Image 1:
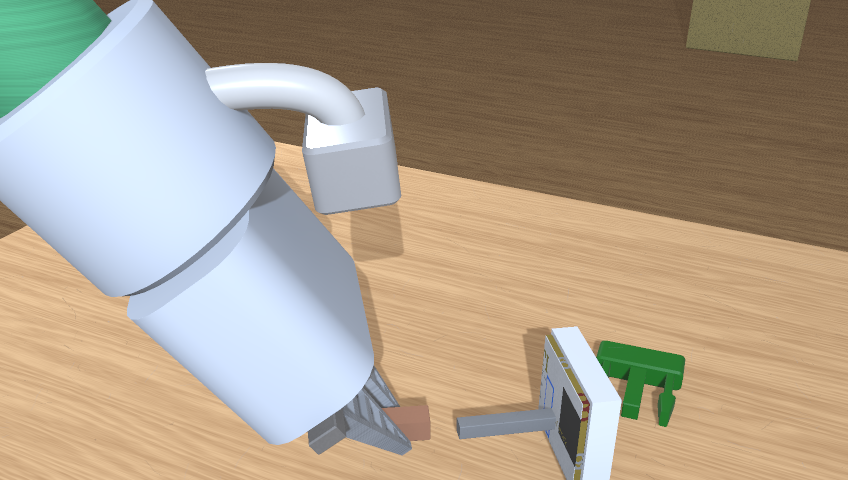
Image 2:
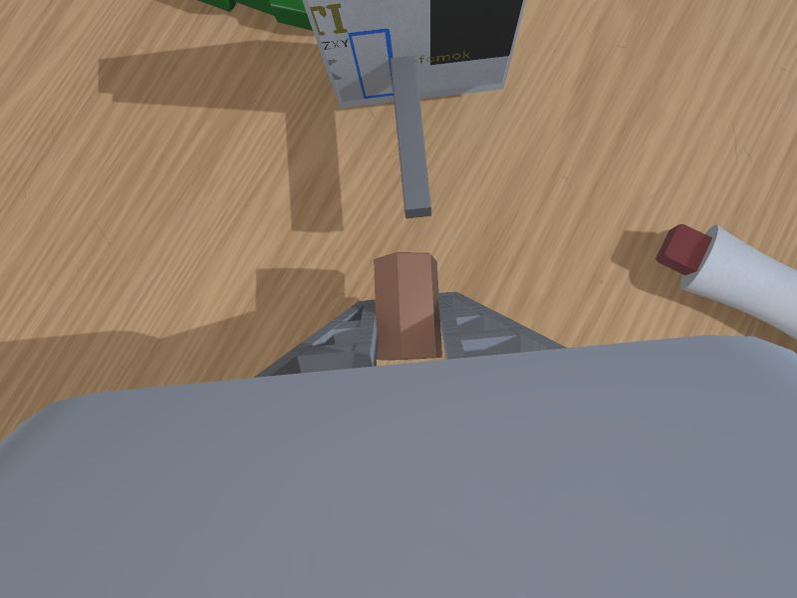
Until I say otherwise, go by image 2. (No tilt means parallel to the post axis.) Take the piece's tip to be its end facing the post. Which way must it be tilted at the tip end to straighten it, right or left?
left

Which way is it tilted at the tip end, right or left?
right

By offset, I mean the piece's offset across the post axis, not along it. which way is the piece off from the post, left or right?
left

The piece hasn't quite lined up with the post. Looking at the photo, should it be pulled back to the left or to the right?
It should be pulled back to the right.

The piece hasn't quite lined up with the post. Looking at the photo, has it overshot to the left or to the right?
It has overshot to the left.

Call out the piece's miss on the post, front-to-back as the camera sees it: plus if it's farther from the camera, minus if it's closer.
-1.1 mm
